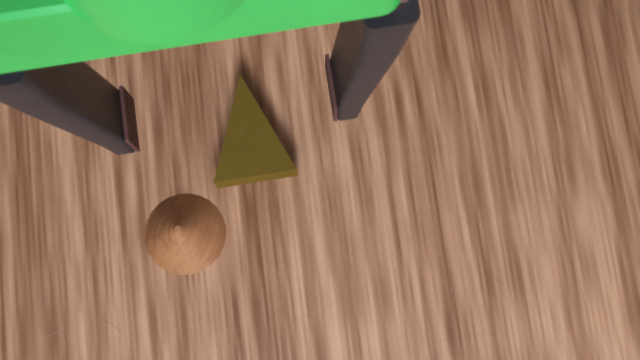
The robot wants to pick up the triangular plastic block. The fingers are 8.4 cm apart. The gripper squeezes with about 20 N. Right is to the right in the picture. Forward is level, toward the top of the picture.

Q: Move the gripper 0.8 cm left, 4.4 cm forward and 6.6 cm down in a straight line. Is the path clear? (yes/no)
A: yes
